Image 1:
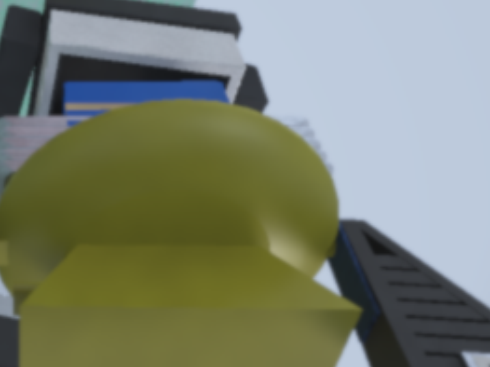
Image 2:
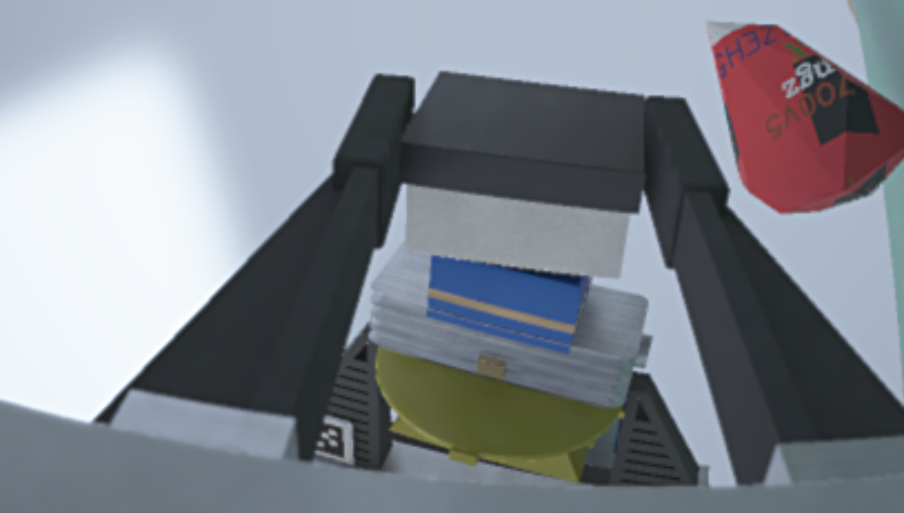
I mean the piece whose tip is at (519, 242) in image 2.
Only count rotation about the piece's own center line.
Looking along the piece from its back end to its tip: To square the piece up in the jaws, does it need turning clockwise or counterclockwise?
clockwise
